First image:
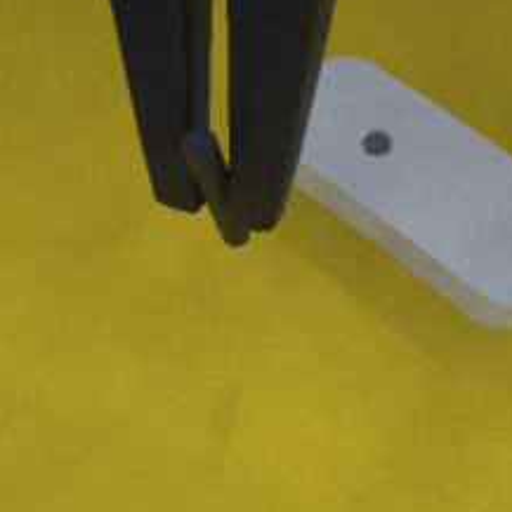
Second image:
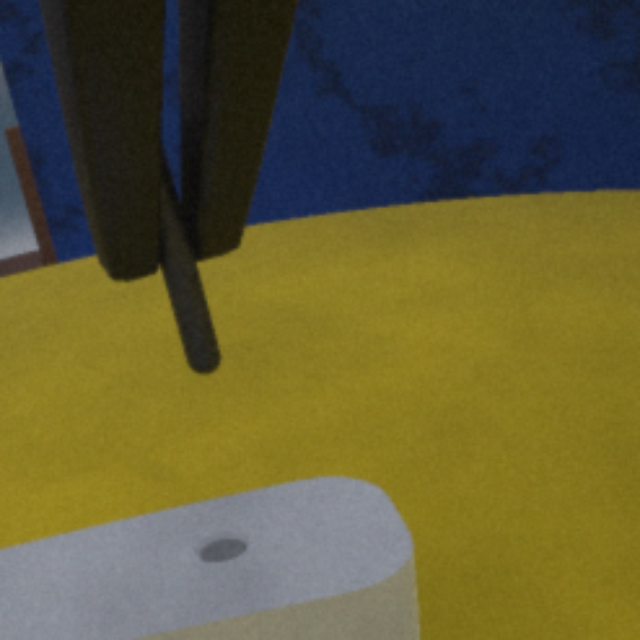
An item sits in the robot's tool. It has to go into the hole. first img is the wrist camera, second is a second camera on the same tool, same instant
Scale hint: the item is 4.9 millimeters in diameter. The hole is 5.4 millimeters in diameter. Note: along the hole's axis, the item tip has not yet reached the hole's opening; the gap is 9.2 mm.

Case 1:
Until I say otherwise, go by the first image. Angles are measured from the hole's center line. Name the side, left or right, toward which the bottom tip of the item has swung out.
left

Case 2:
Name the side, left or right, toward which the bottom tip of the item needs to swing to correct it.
right

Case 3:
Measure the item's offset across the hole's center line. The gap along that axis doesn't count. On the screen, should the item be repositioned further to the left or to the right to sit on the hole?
It should be repositioned further to the right.

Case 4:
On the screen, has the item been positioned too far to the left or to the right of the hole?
It has been positioned too far to the left.

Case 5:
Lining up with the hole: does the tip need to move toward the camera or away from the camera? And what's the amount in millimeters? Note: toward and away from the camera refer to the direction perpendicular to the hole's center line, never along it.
Away, 19.4 mm
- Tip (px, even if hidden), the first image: [237, 238]
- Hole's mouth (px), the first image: [376, 142]
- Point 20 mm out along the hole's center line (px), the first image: [374, 87]
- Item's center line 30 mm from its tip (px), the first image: [207, 164]
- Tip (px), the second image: [208, 373]
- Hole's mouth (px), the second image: [222, 546]
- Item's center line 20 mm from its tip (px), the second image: [171, 241]
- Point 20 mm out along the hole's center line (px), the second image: [184, 384]
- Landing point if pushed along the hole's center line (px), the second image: [220, 430]
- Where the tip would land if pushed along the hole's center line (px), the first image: [245, 256]
